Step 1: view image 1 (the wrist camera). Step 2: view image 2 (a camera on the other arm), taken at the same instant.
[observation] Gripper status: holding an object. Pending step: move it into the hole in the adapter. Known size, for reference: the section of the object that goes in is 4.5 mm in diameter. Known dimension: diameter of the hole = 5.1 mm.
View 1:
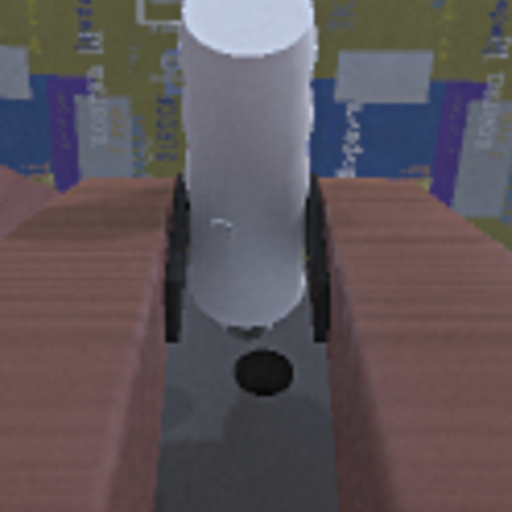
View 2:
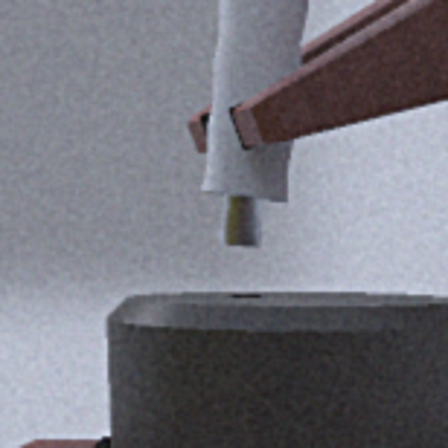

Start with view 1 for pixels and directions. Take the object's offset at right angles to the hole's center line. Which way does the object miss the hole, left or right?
left
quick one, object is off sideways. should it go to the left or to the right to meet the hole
to the right
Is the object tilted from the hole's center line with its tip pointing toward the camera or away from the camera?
away
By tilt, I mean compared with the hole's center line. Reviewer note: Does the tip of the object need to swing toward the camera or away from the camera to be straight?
The tip needs to swing 5.9° toward the camera.
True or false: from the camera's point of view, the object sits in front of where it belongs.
False
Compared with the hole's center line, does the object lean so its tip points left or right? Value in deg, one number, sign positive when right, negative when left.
1.5
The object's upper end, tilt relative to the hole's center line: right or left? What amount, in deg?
left, 1.5°
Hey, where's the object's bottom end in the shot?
[246, 318]
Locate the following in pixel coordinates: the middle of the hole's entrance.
[263, 372]
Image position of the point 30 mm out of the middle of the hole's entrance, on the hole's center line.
[280, 98]
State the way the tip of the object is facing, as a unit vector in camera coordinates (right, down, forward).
[-0.01, 0.62, 0.78]
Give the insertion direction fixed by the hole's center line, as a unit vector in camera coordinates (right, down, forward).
[-0.04, 0.70, 0.71]
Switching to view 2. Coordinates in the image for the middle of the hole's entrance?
[245, 296]
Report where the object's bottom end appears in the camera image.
[239, 246]
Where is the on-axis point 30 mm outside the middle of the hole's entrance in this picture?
[244, 6]
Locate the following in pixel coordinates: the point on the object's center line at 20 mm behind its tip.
[259, 51]
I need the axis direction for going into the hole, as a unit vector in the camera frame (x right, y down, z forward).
[-0.01, 0.98, 0.21]
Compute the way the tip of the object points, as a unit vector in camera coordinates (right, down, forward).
[-0.11, 0.97, 0.20]
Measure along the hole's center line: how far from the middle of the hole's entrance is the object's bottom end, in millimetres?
5.4 mm
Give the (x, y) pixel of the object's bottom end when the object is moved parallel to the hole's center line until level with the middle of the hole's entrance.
[240, 296]
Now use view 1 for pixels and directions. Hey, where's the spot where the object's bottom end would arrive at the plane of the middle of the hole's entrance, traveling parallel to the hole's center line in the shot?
[244, 361]
